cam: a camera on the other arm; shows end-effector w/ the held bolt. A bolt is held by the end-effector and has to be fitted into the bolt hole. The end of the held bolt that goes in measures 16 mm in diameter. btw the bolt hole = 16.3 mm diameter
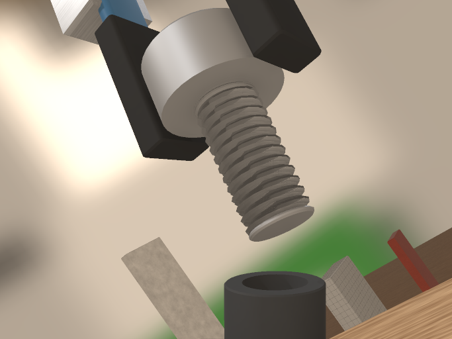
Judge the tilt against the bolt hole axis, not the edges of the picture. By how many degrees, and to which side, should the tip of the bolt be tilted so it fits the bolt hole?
24° to the left
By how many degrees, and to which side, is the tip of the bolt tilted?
24° to the right
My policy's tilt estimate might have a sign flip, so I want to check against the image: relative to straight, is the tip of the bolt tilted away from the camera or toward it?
The tip is tilted toward the camera.
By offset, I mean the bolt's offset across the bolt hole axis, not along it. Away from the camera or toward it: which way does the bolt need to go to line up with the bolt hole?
away
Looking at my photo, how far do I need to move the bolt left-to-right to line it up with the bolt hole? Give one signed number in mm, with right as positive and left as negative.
-1.8 mm
